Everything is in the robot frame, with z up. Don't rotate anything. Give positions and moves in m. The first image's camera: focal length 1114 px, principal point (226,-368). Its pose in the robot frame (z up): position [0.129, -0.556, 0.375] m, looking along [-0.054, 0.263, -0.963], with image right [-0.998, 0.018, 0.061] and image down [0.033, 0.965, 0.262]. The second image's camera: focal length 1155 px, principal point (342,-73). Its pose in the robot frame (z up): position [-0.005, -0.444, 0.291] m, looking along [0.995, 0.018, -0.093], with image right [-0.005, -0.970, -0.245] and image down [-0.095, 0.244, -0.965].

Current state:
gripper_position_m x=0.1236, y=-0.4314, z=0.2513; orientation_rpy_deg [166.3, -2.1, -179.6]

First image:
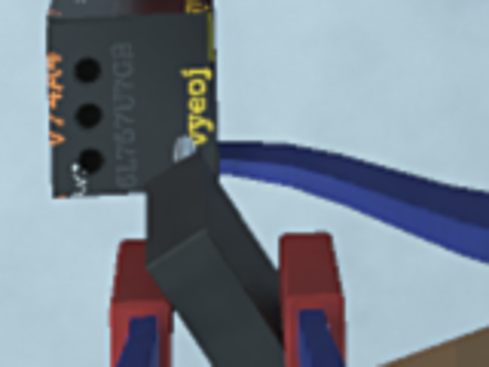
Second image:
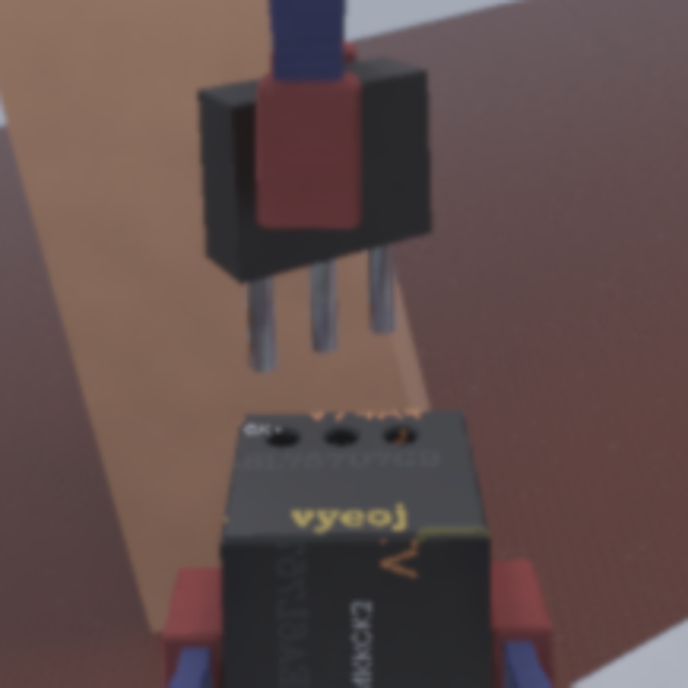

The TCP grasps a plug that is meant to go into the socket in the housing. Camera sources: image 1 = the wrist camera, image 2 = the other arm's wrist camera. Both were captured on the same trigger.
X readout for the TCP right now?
0.1236 m

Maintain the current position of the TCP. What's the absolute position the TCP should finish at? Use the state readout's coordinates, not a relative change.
x=0.1236, y=-0.4314, z=0.2513
